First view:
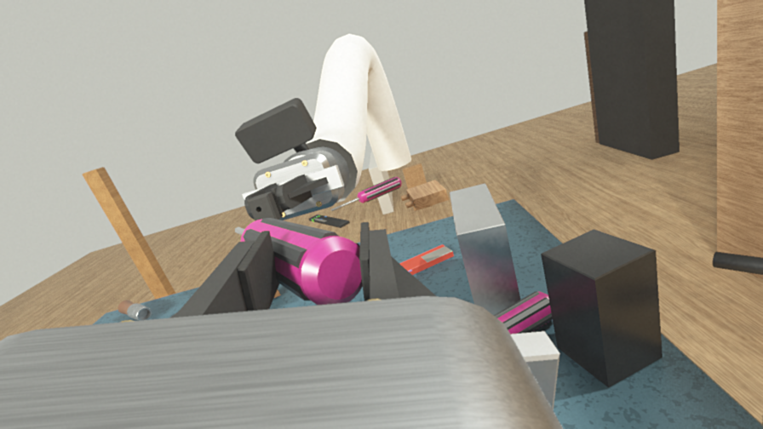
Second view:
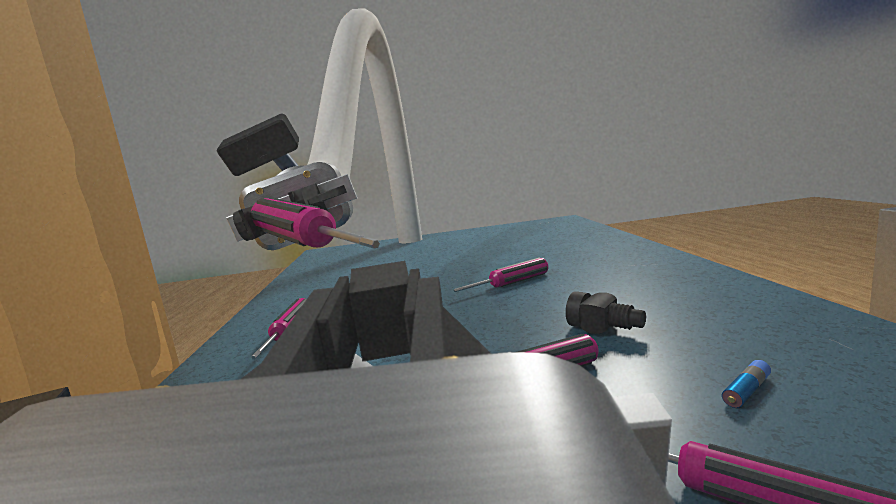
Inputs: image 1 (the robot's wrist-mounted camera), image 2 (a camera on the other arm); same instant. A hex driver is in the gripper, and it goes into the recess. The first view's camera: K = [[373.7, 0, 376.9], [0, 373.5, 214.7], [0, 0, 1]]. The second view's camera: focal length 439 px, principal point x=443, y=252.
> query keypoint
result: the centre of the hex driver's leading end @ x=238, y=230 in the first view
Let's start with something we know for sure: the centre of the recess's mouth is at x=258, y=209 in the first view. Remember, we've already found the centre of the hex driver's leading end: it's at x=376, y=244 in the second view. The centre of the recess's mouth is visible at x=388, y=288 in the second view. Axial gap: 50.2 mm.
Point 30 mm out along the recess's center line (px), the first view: x=243, y=219
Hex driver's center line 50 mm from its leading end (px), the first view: x=262, y=240
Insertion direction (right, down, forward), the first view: [-0.02, -0.21, 0.98]
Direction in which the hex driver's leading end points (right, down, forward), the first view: [-0.53, -0.06, 0.85]
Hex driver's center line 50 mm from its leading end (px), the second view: x=319, y=228
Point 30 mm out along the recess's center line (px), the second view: x=384, y=253
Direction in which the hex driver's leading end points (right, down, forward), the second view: [0.65, 0.16, -0.74]
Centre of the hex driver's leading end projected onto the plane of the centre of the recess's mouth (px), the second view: x=379, y=298
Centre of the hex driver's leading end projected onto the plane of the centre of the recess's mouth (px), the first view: x=264, y=211
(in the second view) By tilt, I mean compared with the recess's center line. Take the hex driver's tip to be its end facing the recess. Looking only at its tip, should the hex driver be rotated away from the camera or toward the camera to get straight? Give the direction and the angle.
Away from the camera, 5°
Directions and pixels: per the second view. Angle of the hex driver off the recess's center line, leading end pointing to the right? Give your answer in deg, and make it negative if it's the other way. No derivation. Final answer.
31
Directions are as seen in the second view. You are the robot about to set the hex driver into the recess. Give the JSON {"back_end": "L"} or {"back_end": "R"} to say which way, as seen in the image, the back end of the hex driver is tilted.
{"back_end": "L"}
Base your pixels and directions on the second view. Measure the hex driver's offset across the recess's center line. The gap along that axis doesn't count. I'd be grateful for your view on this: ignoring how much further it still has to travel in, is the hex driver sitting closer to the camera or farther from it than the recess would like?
farther
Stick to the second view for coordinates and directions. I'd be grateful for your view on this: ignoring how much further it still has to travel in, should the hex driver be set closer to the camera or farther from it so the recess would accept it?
closer
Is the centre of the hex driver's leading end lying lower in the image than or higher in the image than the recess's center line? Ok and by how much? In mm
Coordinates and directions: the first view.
Lower, 1.6 mm
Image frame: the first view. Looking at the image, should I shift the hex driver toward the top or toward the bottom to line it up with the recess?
Shift it toward the top of the image.
